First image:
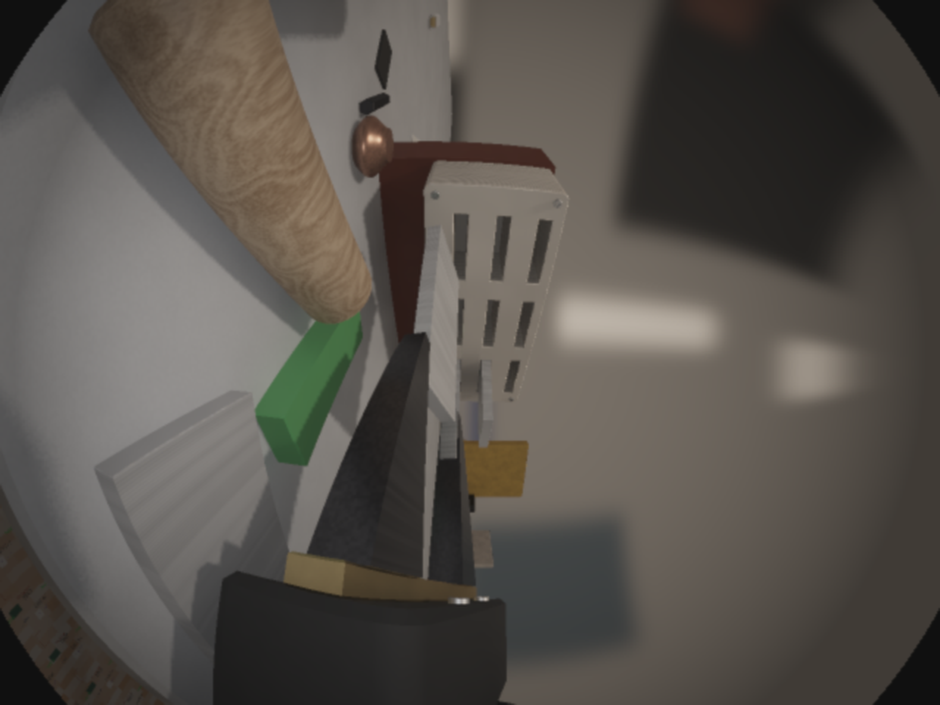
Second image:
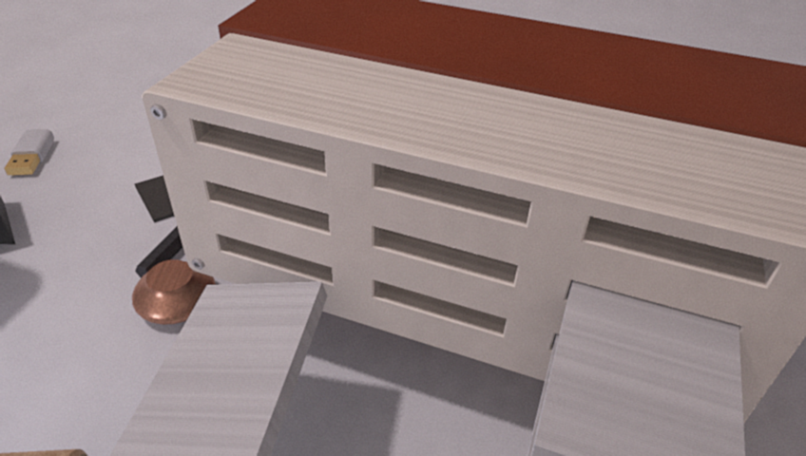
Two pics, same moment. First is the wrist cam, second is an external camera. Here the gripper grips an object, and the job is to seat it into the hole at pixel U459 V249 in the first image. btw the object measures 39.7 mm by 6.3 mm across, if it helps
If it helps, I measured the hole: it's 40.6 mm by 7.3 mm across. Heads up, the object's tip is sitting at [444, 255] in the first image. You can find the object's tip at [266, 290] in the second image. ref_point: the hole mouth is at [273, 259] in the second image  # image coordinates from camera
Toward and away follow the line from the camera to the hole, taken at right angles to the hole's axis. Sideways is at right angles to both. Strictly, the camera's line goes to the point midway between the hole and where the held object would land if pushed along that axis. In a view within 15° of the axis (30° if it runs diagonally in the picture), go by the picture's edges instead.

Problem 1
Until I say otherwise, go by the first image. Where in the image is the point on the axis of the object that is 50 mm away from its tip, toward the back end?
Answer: [438, 337]

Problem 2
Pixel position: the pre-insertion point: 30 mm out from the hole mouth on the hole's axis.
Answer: [458, 282]

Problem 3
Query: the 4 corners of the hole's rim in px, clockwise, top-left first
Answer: [453, 213], [468, 214], [465, 280], [452, 279]

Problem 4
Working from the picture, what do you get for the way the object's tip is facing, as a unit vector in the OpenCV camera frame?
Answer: [0.00, -0.86, 0.51]

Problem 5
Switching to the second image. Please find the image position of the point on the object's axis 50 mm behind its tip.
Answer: [202, 428]

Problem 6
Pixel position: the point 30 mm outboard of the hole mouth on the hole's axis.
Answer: [220, 327]

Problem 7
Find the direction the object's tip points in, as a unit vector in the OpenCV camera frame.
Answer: [0.17, -0.64, 0.75]

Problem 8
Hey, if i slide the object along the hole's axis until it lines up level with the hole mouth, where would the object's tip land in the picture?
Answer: [276, 276]

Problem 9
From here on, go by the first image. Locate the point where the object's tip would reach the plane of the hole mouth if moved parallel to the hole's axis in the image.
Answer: [445, 248]

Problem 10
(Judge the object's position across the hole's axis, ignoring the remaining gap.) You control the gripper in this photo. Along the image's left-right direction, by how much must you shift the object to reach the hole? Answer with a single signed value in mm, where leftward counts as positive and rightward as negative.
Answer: -7.6 mm

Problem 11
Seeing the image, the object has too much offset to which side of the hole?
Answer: The left

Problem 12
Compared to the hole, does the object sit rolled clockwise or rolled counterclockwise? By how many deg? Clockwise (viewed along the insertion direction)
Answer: Counterclockwise, 14°

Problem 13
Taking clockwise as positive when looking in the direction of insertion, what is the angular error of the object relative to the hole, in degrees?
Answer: -14°

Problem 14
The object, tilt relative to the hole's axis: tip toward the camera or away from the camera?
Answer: Toward

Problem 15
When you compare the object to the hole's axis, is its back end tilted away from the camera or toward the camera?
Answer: Away
